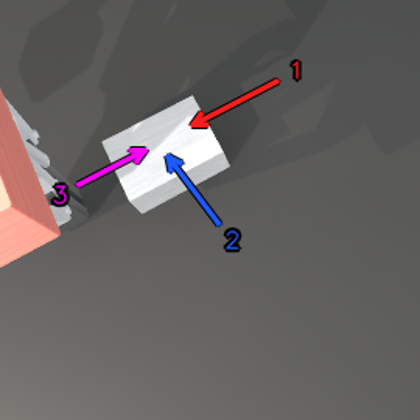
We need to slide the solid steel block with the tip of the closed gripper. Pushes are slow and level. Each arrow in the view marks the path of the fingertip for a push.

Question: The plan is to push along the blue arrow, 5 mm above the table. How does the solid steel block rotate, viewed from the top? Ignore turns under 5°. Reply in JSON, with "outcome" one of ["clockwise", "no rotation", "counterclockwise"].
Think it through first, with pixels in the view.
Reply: The push goes from [218, 223] to [168, 156].
In the view, it goes mostly up.
The center of mass is at [167, 154]. Projected to the push's height, it's at [170, 159].
The push's line passes through the center of mass.
Pushing up, through the center of mass, slides it with almost no turn.
Answer: {"outcome": "no rotation"}
